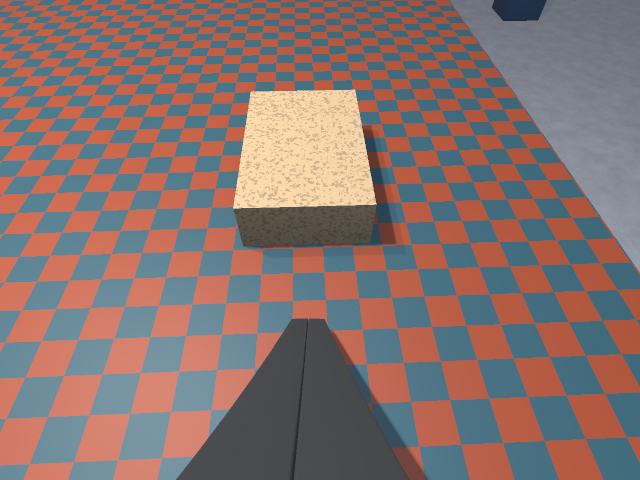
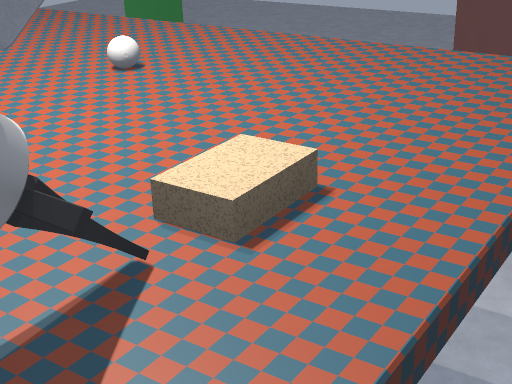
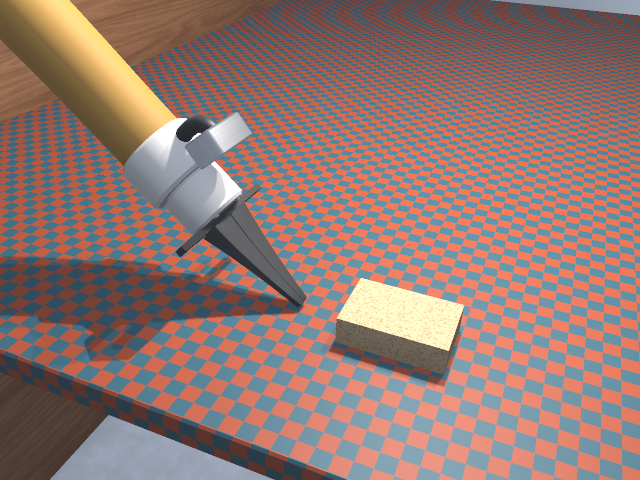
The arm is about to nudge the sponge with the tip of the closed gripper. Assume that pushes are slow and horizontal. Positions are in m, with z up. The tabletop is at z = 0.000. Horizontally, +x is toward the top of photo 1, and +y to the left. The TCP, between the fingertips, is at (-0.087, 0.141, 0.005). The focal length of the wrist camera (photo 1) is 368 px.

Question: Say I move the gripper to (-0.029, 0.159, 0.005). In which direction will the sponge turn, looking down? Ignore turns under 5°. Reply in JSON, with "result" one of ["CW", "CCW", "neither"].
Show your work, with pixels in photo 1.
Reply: The push goes from (308, 323) to (273, 216).
In photo 1, it goes mostly up.
The center of mass is at (304, 160). Projected to the push's height, it's at (305, 171).
The push's line passes left of the center of mass.
Pushing up, left of the center of mass, turns it clockwise.
Answer: {"result": "CW"}

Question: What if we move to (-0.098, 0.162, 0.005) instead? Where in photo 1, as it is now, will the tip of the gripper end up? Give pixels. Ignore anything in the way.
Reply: (251, 351)

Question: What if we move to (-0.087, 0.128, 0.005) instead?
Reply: (340, 324)

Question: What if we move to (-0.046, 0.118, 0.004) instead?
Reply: (359, 244)

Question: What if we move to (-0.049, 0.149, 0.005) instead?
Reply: (293, 248)

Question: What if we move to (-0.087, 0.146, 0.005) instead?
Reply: (294, 323)
